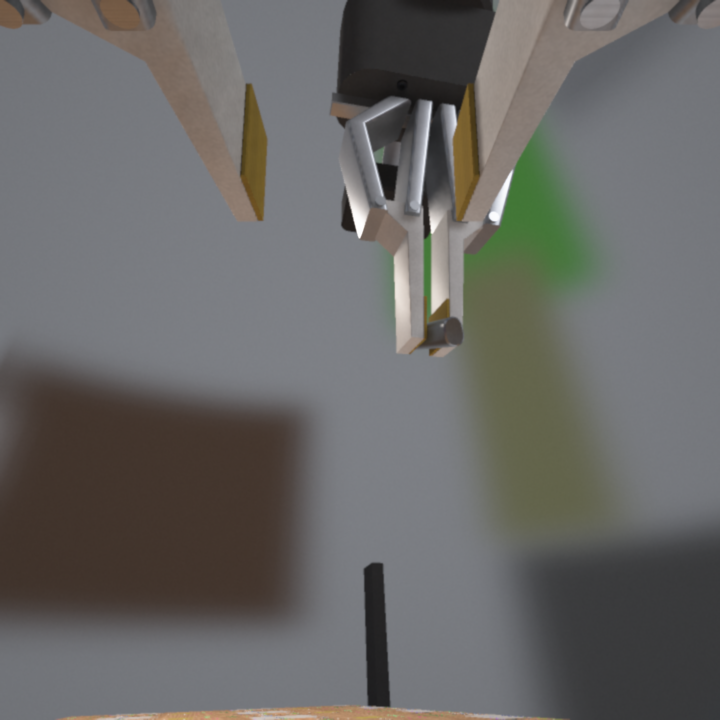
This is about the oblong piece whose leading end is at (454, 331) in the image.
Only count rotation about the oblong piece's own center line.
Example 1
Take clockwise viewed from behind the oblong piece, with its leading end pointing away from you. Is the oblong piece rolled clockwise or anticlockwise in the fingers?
Clockwise
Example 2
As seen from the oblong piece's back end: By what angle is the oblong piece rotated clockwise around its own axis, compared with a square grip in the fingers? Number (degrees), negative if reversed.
15
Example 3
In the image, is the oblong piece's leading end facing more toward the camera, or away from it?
Toward
